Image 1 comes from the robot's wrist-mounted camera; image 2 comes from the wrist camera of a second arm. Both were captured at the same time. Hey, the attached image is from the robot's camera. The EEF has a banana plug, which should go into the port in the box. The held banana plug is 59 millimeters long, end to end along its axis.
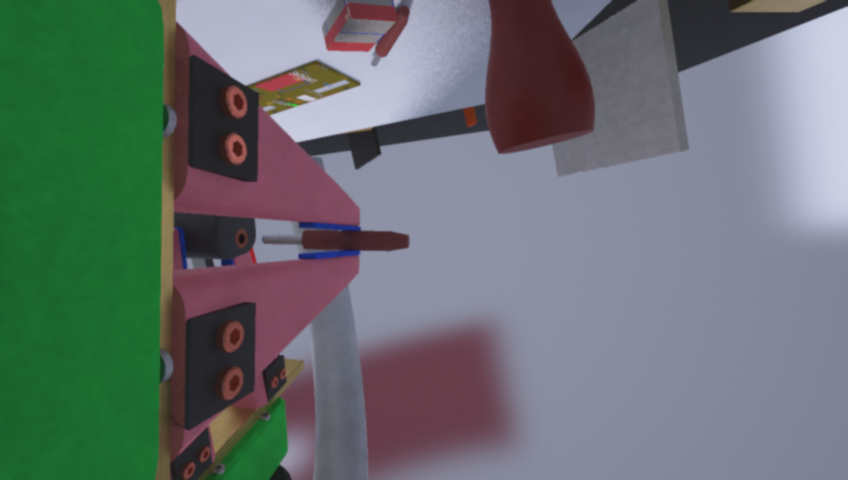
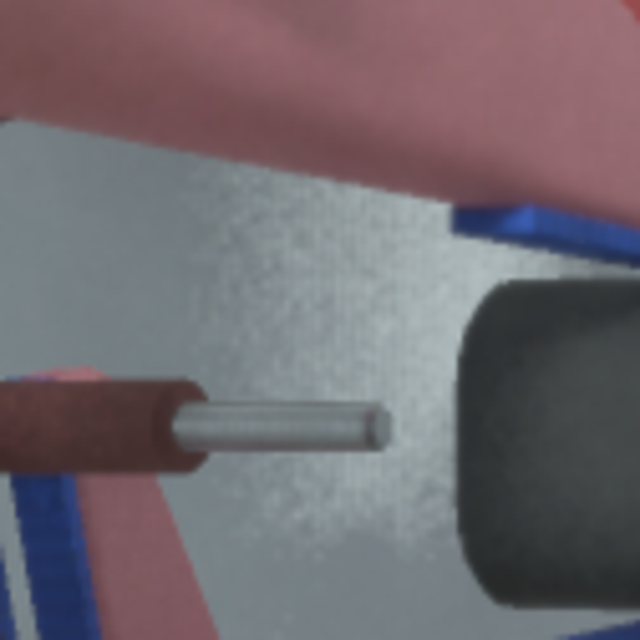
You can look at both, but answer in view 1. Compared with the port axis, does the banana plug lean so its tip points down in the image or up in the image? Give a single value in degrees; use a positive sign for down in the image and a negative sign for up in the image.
0
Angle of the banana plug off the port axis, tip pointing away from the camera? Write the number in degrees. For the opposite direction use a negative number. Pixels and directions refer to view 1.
0
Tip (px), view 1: [263, 239]
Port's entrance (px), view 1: [241, 238]
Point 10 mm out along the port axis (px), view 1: [264, 239]
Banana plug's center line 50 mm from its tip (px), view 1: [385, 241]
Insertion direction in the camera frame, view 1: [-0.99, -0.02, 0.17]
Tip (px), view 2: [384, 426]
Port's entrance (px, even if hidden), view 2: [496, 427]
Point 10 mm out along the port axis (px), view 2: [379, 427]
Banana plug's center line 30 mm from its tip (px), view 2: [56, 427]
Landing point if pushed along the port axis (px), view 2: [496, 426]
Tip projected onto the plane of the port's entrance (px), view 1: [241, 238]
